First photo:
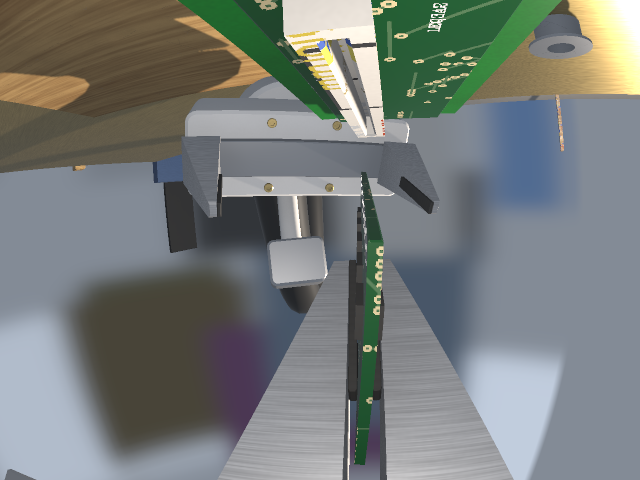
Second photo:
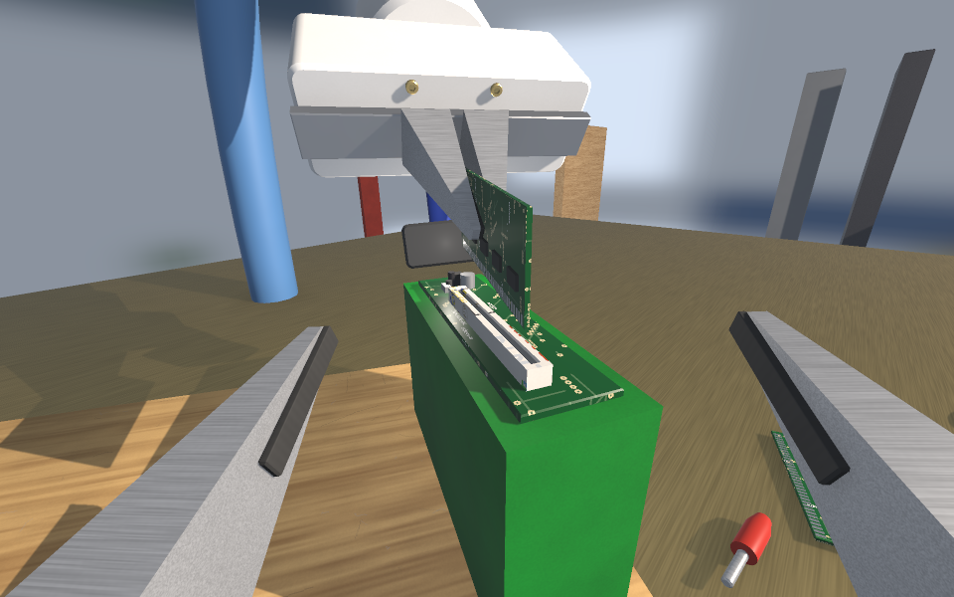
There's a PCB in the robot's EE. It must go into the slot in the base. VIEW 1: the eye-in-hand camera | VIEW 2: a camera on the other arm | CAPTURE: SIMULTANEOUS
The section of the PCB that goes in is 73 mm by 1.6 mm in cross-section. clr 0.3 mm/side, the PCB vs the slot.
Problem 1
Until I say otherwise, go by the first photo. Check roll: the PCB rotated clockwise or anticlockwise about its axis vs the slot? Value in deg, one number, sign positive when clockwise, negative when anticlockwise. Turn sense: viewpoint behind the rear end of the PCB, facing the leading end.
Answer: 5
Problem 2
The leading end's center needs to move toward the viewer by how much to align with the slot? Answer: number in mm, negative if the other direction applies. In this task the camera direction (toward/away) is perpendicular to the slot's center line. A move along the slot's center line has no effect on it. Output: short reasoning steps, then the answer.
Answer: The first photo: leading end at x=366, y=188, slot at x=361, y=111
The second photo: leading end at x=488, y=277, slot at x=488, y=316
Let g be the gap along the axis, d the offset away from the first photo's camera, and s the offset to the right in the first photo
s ≈ 0.0 mm
In the first photo it looks 15.3 mm out along the axis: 0.98 g + 0.2 d = 15.3
In the second photo it looks 14.2 mm out along the axis: 0.92 g - 0.37 d + 0.12 s = 14.2
Solving: g = 15.6 mm, d = 0.3 mm
So: 0.3
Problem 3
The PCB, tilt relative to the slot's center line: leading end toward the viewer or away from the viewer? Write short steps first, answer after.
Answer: If it were straight, the PCB would be seen about 91° from end-on
It's seen about 98° from end-on
Its rear end leans 98 - 91 = 7° away from the viewer, so its leading end points toward the viewer
So: Toward
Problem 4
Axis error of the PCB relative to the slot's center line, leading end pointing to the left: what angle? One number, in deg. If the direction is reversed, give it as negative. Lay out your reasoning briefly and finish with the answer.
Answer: Leading end at x=366, y=188
30 mm back along its center line: x=362, y=321
If it were straight, that would be at x=371, y=329
The difference has a component of 9.1 px to the left
At about 4.5 px/mm, that's 9.1 / 4.5 = 2.0 mm
Its rear end leans asin(2.0 / 30) = 4° that way, so its leading end points to the right
So: -4
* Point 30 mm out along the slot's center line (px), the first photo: x=369, y=259
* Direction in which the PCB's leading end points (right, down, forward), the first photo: [-0.01, -0.96, -0.28]
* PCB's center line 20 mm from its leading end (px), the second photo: x=486, y=224
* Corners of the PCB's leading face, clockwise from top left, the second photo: x=463, y=246, x=466, y=246, x=527, y=326, x=522, y=327
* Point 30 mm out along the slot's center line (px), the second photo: x=487, y=238
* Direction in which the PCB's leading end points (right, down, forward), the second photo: [0.04, 0.88, 0.47]
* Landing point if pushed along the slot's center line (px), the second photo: x=488, y=317
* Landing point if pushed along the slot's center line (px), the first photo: x=362, y=112
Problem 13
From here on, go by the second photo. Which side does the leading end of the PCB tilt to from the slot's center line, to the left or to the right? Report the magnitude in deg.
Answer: 1 deg right
